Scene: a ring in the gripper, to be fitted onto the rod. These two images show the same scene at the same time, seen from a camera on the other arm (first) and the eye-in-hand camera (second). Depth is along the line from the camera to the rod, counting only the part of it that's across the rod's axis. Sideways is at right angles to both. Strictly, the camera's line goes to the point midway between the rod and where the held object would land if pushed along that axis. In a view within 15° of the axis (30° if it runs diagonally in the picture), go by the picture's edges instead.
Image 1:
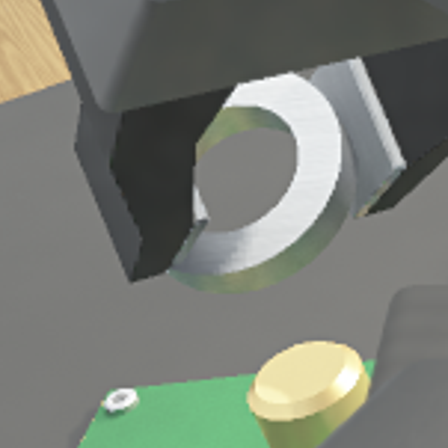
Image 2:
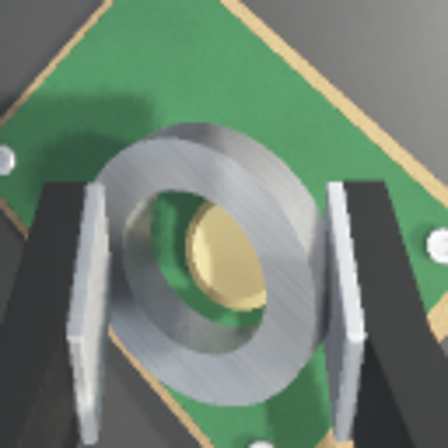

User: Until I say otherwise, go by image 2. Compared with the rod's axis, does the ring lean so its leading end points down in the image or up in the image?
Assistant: up

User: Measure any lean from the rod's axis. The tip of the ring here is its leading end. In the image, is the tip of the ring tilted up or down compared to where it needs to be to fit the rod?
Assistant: up

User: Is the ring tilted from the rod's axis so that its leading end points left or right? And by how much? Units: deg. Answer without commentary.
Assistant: 17° right

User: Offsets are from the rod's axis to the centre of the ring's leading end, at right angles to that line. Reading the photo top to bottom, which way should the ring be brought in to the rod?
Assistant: Toward the bottom

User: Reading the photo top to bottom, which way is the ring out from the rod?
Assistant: Toward the top

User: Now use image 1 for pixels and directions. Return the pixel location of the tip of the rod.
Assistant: (300, 371)

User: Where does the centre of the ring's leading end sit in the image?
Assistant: (248, 189)

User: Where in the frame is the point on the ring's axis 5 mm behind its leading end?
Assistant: (235, 174)

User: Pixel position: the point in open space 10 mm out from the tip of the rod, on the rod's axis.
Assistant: (279, 326)

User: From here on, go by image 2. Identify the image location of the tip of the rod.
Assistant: (237, 248)

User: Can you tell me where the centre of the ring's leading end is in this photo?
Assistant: (217, 248)

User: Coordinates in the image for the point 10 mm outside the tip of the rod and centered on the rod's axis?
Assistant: (223, 252)

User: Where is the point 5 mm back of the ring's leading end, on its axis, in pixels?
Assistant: (199, 264)

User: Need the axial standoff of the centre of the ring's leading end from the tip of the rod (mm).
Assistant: 34

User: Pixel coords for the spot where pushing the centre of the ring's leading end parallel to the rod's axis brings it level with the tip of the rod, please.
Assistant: (266, 236)

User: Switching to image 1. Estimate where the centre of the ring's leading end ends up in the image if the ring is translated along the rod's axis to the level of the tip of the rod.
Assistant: (320, 351)

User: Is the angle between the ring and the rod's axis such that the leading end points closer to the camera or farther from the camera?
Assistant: farther

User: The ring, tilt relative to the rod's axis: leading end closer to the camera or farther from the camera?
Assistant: farther
